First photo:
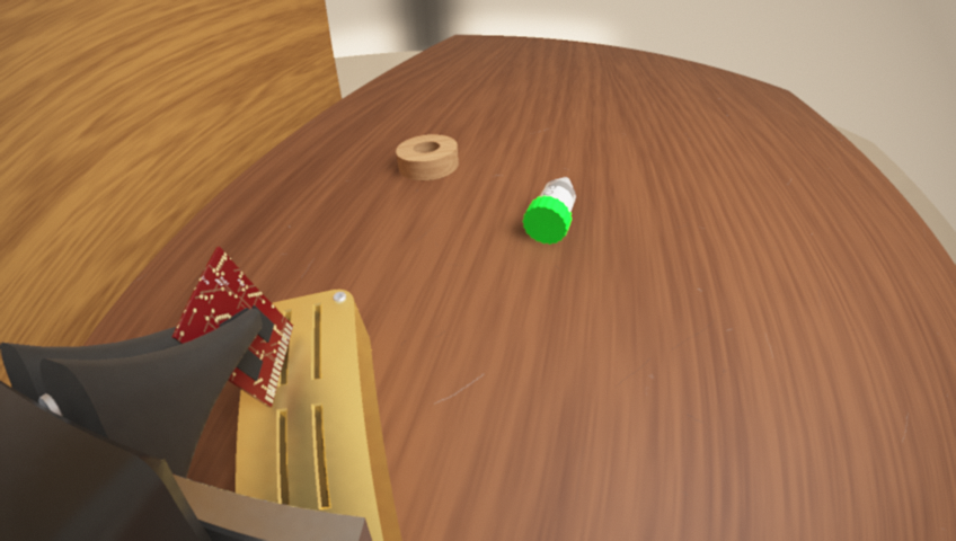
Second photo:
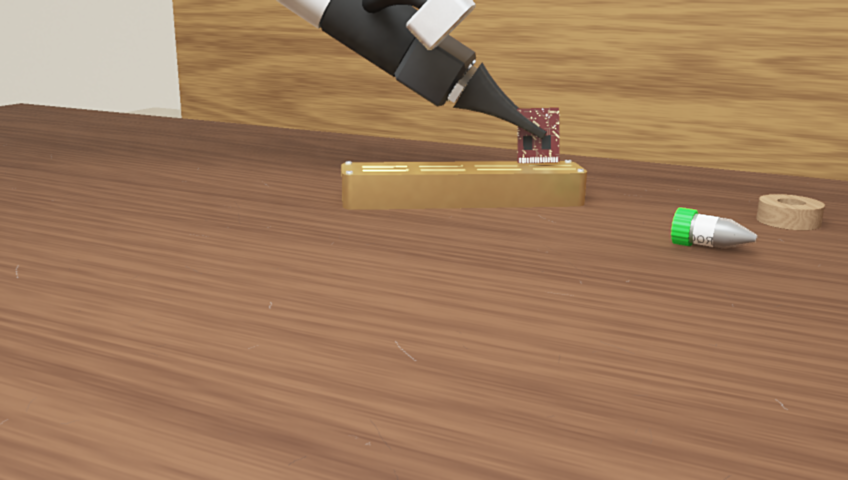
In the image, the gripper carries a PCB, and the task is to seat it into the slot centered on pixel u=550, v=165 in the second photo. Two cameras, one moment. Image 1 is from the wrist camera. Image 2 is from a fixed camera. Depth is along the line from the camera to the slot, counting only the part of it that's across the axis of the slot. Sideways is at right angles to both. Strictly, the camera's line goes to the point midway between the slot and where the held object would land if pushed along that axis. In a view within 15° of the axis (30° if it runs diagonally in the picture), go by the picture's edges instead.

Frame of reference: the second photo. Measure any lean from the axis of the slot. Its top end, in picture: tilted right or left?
left

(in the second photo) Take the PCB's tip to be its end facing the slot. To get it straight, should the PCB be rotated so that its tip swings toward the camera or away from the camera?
Away from the camera

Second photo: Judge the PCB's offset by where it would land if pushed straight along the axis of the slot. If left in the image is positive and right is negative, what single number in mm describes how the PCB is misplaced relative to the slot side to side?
+10 mm

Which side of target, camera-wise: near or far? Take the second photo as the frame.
Near.
